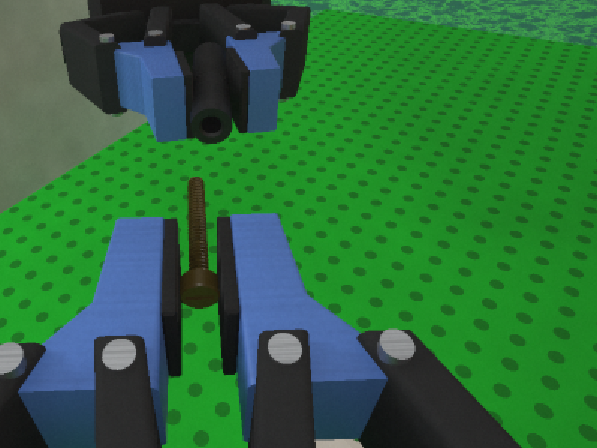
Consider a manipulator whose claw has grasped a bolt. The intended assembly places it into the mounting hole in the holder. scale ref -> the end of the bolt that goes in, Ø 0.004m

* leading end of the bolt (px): [195, 182]
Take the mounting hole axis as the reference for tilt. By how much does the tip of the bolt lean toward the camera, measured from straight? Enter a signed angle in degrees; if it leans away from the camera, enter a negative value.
2°
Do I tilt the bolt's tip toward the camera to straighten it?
No.
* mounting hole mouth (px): [211, 126]
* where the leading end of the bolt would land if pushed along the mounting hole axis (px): [196, 127]
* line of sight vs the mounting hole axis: 33°
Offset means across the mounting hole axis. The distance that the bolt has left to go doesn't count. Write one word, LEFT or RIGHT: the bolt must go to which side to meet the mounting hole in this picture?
RIGHT
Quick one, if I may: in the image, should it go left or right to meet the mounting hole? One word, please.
right
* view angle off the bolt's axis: 41°
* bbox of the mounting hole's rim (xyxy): [201, 118, 221, 135]
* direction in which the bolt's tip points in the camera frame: [-0.03, -0.66, 0.76]
